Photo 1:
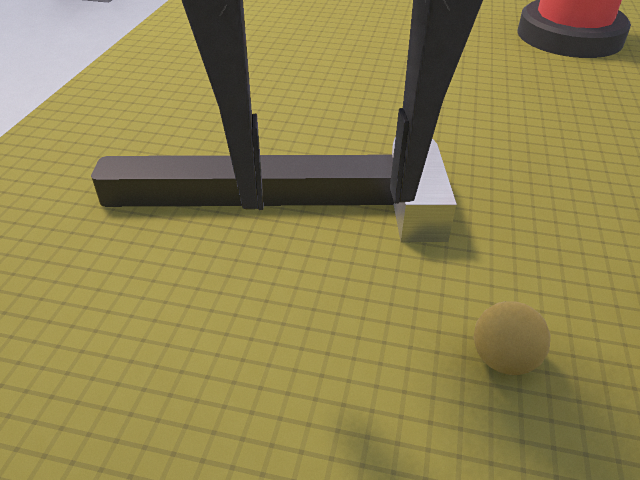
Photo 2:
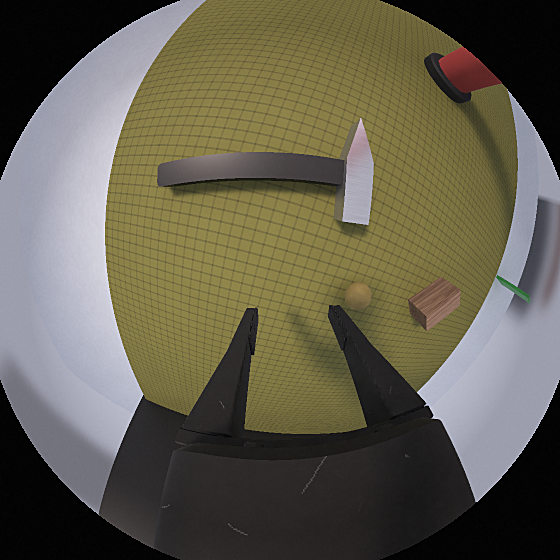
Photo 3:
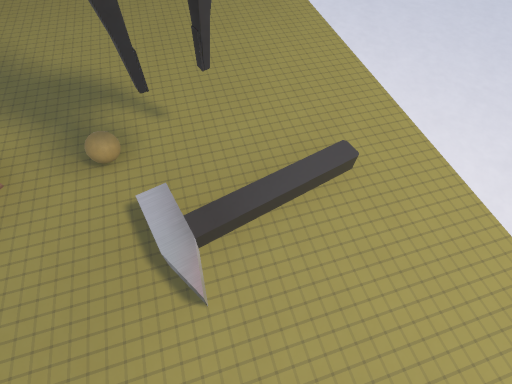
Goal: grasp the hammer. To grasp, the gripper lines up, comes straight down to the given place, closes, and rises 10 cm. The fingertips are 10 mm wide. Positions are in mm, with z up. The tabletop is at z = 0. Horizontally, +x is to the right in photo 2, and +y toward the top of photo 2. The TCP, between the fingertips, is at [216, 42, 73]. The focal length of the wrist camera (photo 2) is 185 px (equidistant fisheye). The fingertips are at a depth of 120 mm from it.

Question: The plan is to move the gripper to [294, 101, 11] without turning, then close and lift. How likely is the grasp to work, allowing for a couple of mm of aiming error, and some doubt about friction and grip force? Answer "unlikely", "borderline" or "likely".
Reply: unlikely

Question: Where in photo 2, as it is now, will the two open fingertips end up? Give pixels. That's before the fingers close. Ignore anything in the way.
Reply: [347, 217] and [389, 221]

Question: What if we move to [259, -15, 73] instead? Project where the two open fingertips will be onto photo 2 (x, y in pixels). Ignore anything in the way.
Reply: [313, 366] and [363, 360]

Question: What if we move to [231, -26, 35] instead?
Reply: [279, 346] and [324, 343]

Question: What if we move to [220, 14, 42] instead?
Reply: [267, 319] and [319, 317]

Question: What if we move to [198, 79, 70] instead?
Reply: [225, 258] and [303, 256]
